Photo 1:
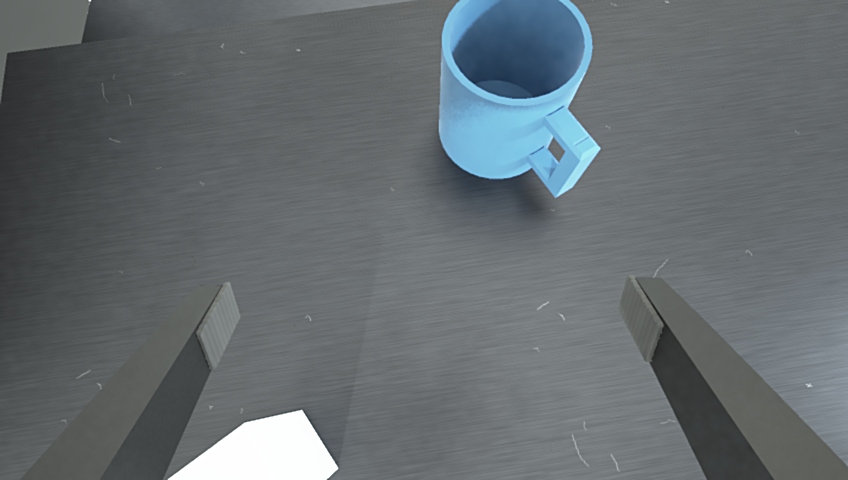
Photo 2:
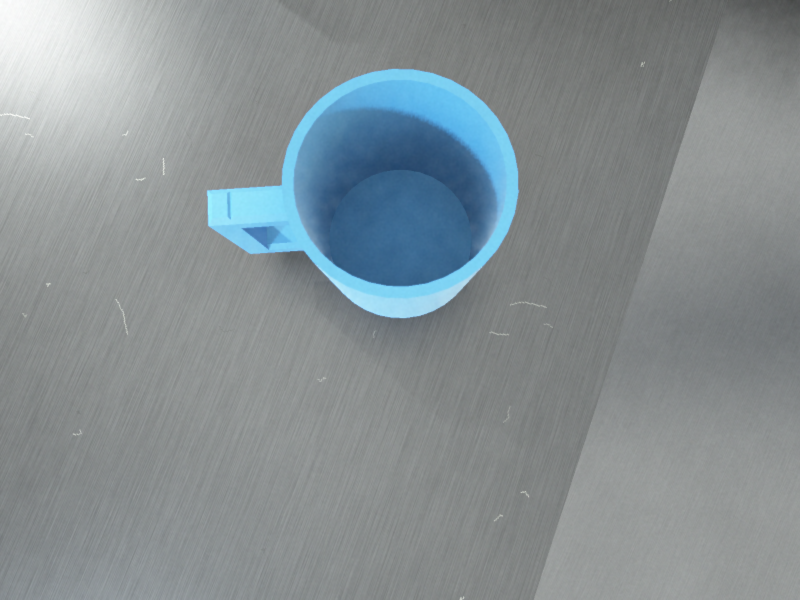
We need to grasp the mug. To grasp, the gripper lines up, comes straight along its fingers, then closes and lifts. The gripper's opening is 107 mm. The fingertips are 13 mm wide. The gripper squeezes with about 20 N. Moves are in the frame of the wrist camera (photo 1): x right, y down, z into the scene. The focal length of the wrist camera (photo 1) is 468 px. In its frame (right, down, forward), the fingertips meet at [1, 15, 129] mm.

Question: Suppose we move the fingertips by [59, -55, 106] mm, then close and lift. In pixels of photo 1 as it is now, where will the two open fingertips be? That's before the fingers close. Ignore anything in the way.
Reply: [437, 163] and [650, 158]

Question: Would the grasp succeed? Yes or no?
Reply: Yes
